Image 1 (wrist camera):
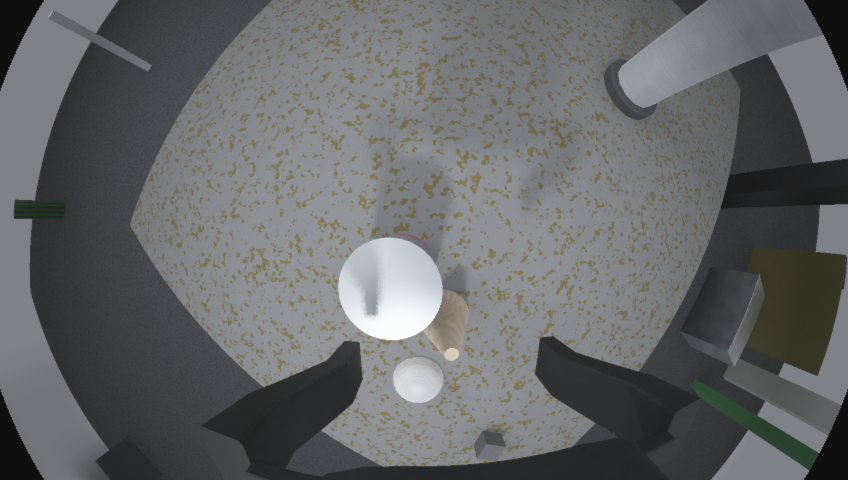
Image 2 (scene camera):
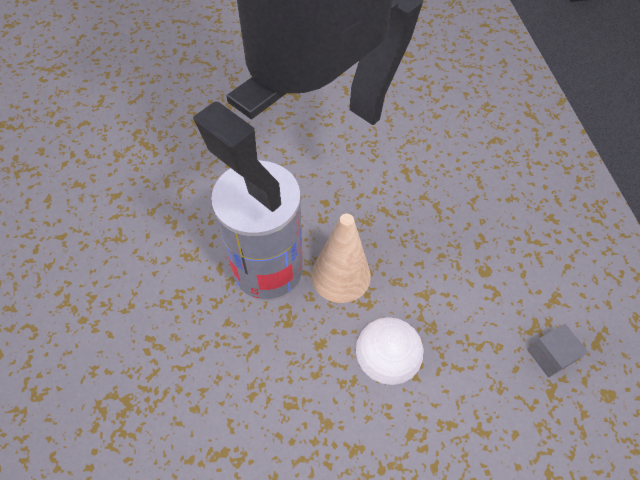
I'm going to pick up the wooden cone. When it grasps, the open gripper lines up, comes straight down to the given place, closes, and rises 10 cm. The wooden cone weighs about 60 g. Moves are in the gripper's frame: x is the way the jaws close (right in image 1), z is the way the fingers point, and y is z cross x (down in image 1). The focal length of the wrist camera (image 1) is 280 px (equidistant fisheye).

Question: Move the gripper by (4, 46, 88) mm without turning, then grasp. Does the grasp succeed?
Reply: No.

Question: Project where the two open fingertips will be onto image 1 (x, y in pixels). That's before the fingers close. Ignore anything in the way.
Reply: (390, 362) and (497, 360)

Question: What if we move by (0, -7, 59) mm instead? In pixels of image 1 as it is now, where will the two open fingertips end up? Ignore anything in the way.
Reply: (378, 315) and (508, 313)

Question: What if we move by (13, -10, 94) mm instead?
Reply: (399, 299) and (510, 297)

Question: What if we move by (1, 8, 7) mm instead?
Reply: (366, 369) and (532, 364)

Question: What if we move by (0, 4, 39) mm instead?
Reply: (374, 339) and (515, 337)

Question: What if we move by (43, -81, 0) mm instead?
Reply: (447, 200) and (612, 206)

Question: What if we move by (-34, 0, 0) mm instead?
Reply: (300, 356) and (475, 362)

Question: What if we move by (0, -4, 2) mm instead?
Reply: (361, 353) and (537, 349)

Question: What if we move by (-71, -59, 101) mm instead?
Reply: (305, 239) and (410, 239)
